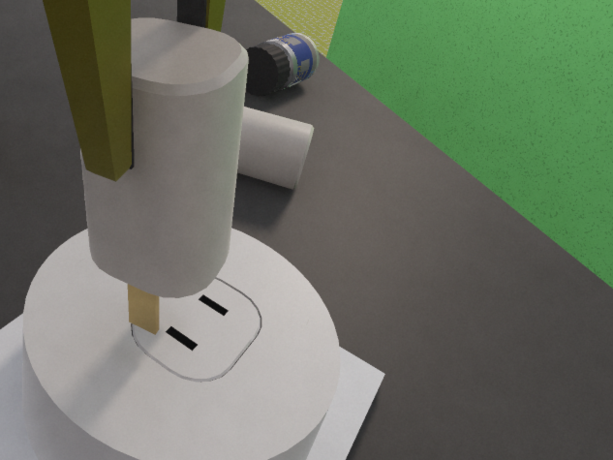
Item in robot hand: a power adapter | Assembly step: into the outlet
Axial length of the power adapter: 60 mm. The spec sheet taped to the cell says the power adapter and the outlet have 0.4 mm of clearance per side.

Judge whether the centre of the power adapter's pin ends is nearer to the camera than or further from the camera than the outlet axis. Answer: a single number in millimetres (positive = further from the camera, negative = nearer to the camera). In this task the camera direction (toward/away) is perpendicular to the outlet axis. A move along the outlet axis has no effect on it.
-2.2

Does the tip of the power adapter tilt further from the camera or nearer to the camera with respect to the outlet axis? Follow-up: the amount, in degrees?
further, 6 degrees

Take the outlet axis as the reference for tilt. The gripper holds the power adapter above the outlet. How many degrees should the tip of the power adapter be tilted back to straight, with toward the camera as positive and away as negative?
+6°

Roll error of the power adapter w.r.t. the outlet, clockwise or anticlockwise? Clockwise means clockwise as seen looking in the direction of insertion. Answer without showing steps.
anticlockwise

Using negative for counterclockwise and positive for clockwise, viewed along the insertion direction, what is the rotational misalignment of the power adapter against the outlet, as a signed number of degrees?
-8°

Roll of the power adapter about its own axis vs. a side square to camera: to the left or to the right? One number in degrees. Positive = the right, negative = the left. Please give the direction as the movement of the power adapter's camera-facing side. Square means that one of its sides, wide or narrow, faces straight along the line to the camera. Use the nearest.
-29

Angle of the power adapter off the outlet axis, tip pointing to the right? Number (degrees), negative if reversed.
6

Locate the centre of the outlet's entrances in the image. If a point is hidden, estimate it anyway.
[198, 321]

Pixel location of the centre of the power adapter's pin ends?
[159, 304]

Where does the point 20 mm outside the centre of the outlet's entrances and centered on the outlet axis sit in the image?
[214, 251]

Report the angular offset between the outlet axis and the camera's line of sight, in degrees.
43 degrees

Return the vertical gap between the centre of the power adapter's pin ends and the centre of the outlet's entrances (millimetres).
4.2 mm

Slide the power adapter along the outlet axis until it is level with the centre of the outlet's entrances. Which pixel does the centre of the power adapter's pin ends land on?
[156, 318]
